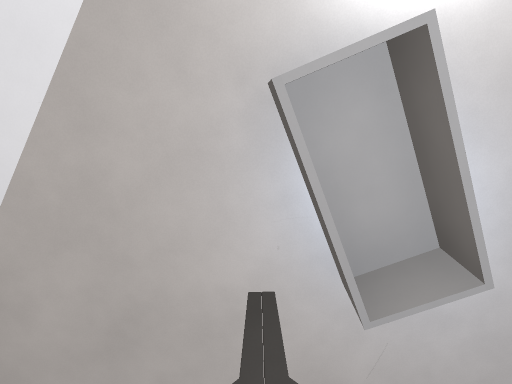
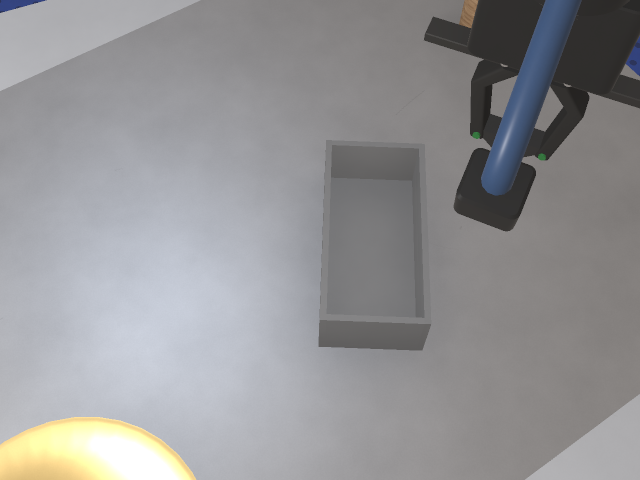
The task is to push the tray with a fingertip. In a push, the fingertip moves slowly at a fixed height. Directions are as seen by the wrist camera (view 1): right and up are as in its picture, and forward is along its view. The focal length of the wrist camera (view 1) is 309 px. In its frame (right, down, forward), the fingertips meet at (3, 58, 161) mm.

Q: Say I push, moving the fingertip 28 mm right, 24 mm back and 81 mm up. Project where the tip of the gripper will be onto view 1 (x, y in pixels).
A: (326, 139)

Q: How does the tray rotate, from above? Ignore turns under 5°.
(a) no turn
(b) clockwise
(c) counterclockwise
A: b

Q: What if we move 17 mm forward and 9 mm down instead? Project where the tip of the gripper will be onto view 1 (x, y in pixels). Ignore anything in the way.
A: (261, 308)

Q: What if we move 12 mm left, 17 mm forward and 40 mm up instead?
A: (239, 222)

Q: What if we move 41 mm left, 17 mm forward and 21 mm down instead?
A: (190, 329)

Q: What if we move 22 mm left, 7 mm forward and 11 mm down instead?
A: (220, 319)
